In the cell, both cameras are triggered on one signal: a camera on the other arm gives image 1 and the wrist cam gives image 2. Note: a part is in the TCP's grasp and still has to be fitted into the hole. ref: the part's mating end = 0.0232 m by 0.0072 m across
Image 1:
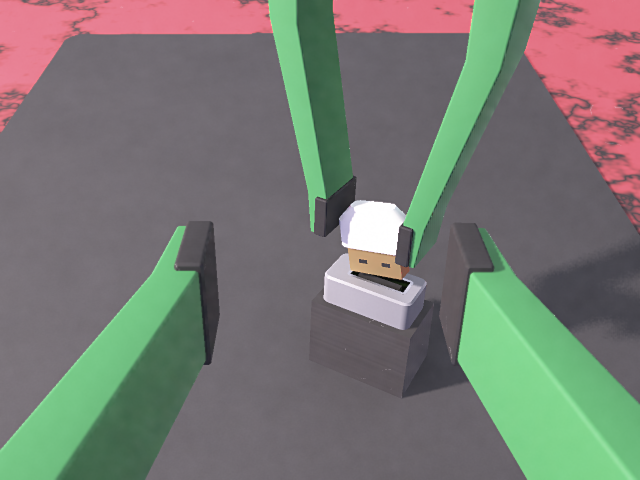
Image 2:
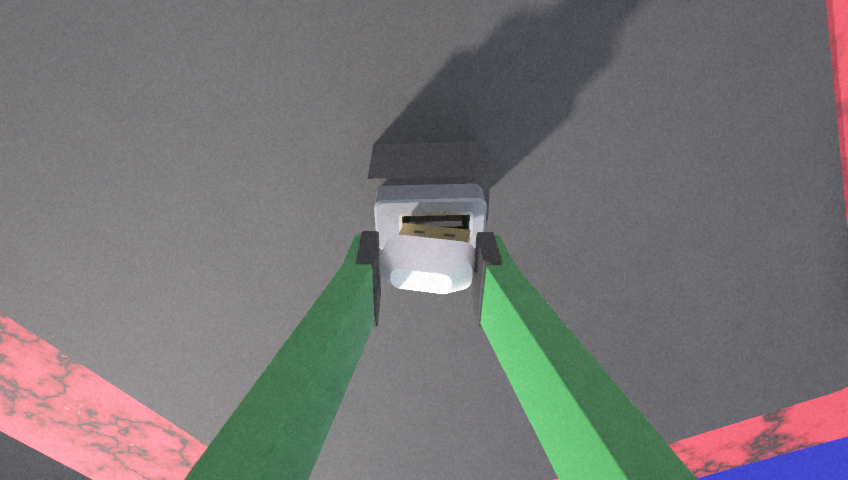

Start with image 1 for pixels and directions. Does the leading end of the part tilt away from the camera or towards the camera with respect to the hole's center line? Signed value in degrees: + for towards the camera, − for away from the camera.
6
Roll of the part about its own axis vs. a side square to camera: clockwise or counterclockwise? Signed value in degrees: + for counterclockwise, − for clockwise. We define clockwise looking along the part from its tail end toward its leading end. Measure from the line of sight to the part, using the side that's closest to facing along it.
-30
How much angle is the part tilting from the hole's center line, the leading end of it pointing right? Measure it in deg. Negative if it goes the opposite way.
10
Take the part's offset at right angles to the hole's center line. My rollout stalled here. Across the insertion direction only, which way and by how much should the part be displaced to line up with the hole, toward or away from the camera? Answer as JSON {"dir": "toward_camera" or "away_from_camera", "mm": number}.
{"dir": "away_from_camera", "mm": 1.4}
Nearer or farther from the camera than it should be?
nearer
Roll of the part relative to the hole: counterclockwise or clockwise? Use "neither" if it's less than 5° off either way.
neither
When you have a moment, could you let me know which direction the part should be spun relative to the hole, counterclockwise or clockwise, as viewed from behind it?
Counterclockwise
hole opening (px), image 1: (380, 278)
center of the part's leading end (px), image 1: (379, 271)
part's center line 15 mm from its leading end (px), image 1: (376, 238)
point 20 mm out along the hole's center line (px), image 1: (384, 237)
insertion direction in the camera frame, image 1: [-0.04, 0.83, 0.56]
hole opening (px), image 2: (436, 225)
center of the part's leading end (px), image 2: (436, 235)
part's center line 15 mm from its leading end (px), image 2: (429, 257)
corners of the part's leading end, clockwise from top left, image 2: (404, 222), (470, 229), (469, 247), (404, 240)
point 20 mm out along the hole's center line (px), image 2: (438, 255)
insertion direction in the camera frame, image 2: [-0.01, -0.51, 0.86]
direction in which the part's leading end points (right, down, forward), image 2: [0.19, -0.48, 0.86]
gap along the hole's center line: 4.5 mm
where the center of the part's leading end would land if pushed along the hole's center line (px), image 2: (436, 228)
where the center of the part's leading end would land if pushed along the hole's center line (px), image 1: (378, 280)
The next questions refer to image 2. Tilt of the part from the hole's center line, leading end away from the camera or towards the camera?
away
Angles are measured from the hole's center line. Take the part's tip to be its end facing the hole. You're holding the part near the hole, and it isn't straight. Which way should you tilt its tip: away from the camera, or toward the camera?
toward
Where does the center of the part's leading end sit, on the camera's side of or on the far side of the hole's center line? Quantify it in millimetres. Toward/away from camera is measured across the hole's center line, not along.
1.5 mm to the far side
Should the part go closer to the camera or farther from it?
Closer
